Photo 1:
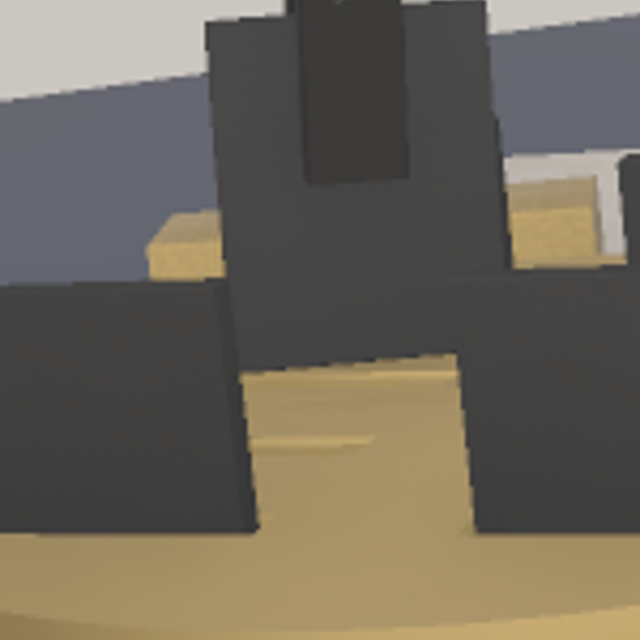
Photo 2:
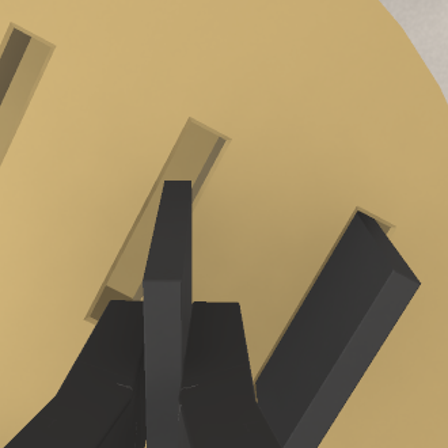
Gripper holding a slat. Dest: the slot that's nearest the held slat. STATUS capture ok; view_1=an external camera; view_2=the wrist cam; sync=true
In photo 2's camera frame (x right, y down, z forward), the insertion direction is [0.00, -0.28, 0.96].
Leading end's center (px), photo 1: (370, 358)
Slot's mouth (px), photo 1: (307, 380)
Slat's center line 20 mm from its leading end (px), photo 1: (359, 209)
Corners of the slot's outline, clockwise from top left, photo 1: (164, 389), (183, 377), (454, 372), (437, 385)
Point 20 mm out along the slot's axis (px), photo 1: (289, 231)
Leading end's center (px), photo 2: (179, 283)
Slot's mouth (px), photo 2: (155, 232)
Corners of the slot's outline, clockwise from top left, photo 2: (191, 122), (226, 140), (122, 334), (89, 318)
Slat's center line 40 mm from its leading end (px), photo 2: (167, 398)
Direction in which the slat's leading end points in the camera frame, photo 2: [-0.01, -0.32, 0.95]
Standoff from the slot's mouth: 0.9 mm
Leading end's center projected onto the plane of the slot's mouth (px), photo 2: (179, 282)
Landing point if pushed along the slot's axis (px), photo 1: (370, 365)
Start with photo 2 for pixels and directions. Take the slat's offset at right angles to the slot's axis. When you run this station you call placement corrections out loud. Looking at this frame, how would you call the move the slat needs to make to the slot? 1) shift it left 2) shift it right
1
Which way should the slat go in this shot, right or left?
It should go left.
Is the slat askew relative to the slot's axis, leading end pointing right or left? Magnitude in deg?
Left, 1°
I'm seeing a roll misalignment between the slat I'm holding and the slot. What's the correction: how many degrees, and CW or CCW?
28° CW
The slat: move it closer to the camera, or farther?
Closer
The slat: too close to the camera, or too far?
Too far
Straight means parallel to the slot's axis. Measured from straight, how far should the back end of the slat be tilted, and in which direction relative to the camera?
2°, toward the camera
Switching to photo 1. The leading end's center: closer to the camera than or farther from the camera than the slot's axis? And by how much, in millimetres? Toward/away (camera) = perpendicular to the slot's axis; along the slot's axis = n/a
Farther, 4.7 mm
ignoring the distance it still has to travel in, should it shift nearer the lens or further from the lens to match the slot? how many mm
nearer the lens, 4.7 mm
